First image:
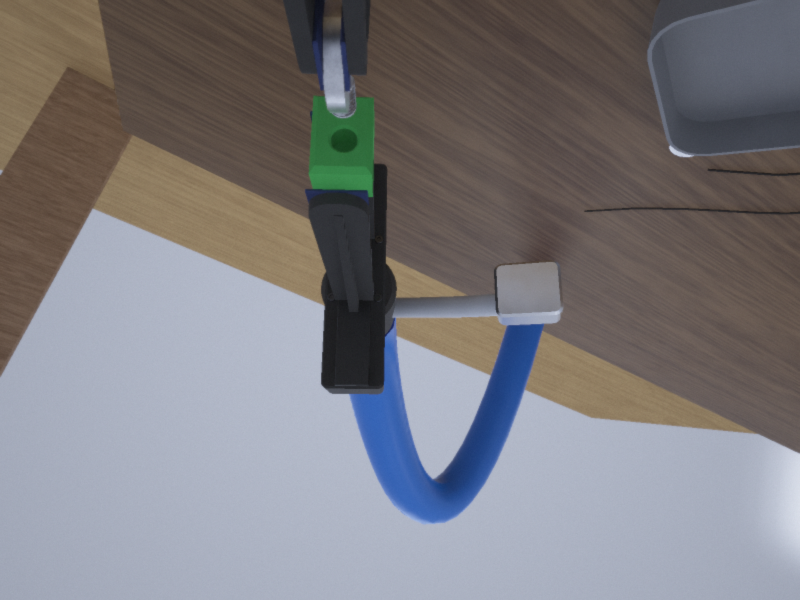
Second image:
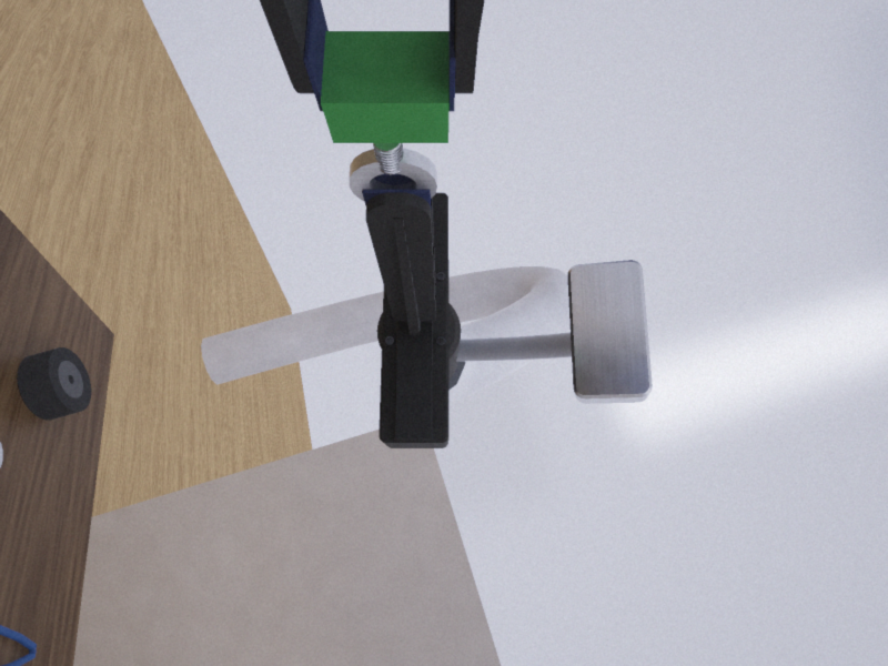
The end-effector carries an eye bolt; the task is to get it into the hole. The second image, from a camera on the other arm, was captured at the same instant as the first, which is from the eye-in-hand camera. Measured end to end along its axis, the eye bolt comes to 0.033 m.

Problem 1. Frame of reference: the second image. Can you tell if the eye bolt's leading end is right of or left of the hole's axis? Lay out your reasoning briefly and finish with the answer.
Tip at (386, 138), hole at (403, 117)
Gap along the axis ≈ 8.5 mm
Pushed straight in, it lands at (383, 117)
Its miss has a component of 19.7 px left
Scale that way ≈ 4.06 px/mm
Offset = 19.7 / 4.06 = 4.9 mm
So: left
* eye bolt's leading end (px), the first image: (343, 107)
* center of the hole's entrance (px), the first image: (344, 138)
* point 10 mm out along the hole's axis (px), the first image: (341, 118)
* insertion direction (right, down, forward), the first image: [-0.04, 0.26, 0.96]
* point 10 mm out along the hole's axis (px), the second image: (405, 141)
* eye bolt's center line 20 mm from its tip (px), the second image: (393, 180)
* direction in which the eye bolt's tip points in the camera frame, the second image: [0.00, -0.28, -0.96]
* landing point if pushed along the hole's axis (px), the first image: (345, 125)
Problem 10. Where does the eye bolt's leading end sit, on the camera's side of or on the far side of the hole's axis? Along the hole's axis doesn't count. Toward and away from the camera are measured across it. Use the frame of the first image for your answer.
far side
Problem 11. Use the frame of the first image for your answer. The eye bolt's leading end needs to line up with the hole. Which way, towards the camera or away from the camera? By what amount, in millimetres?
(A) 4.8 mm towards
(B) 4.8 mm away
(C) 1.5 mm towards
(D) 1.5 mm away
A
